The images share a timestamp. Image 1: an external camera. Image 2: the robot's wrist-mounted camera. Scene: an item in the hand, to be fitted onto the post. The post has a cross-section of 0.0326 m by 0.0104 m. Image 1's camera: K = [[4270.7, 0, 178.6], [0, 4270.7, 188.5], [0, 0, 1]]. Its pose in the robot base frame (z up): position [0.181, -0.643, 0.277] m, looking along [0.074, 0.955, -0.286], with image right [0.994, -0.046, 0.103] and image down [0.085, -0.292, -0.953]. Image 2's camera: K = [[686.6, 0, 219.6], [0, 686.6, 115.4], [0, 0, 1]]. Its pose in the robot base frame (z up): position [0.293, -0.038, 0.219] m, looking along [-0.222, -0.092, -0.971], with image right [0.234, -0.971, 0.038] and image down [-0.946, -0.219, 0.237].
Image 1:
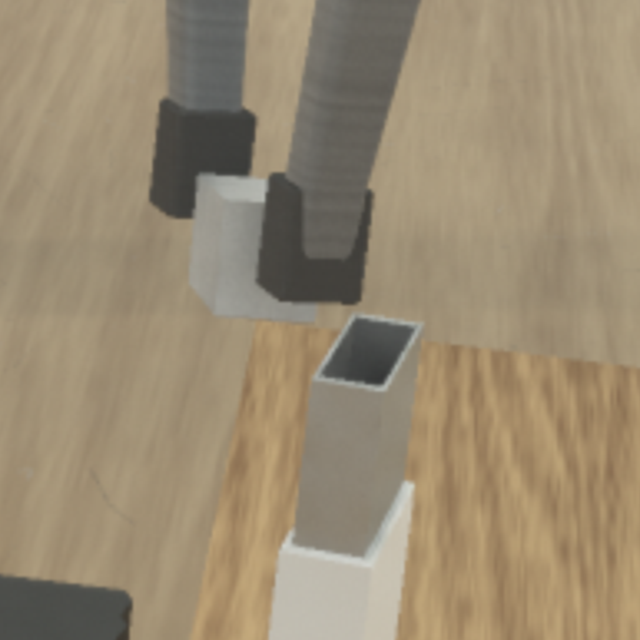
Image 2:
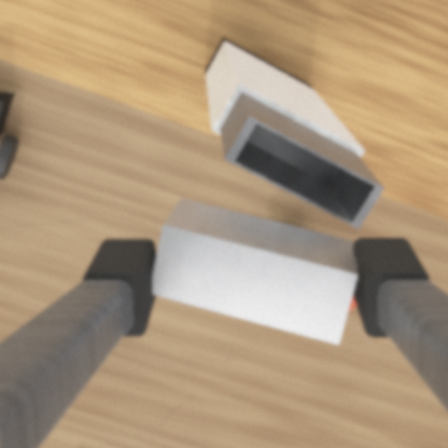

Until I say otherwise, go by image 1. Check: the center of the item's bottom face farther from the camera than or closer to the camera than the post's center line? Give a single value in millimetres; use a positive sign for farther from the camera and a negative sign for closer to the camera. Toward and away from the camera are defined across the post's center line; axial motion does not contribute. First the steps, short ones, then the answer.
Image 1: leading end at (249, 303), post at (368, 351)
Image 2: leading end at (259, 250), post at (305, 173)
Let g be the gap along the axis, d the offset away from image 1's camera, and s the offset to the right in image 1
s ≈ -17.7 mm
In image 1 it looks 4.6 mm out along the axis: 0.95 g + 0.32 d = 4.6
In image 2 it looks 9.9 mm out along the axis: 0.35 g - 0.68 d - 0.64 s = 9.9
Solving: g = 3.5 mm, d = 3.9 mm
=> 3.9
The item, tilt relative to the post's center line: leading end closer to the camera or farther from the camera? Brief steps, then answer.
If it were straight, the item would be seen about 72° from end-on
It's seen about 83° from end-on
Its tail end leans 83 - 72 = 11° farther from the camera, so its leading end points closer to the camera
=> Closer
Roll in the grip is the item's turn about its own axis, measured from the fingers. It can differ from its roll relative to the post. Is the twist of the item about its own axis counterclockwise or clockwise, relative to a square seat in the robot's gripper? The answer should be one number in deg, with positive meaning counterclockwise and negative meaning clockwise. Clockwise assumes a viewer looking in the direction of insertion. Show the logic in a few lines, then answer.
Across its leading end, its midline runs from (200, 300) to (298, 307)
Square in the fingers, that would run from (203, 301) to (295, 306)
So it's rolled about 13° clockwise
=> -13
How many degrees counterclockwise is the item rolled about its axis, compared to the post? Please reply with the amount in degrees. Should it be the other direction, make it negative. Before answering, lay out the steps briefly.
Across its leading end, its midline runs from (200, 300) to (298, 307)
Matched to the post, that would run from (201, 298) to (298, 309)
So it's rolled about 17° counterclockwise
=> 17
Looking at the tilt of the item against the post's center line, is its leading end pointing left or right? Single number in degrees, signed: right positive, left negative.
1
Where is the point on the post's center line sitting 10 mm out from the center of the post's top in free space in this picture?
(377, 284)
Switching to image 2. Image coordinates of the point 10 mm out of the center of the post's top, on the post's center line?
(313, 190)
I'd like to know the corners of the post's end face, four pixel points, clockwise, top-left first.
(249, 116), (384, 188), (358, 229), (224, 159)
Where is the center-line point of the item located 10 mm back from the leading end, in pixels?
(254, 270)
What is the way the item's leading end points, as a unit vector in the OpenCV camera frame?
[0.15, -0.19, 0.97]
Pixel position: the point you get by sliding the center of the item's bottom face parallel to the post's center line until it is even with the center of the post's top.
(257, 242)
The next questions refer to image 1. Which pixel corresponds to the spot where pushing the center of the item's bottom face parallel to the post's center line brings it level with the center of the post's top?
(247, 327)
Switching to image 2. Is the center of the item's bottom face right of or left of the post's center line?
Left
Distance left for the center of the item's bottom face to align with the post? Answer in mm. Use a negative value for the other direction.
-14.1
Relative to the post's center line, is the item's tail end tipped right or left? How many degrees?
10° left
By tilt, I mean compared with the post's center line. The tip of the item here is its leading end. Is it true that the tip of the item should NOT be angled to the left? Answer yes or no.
no
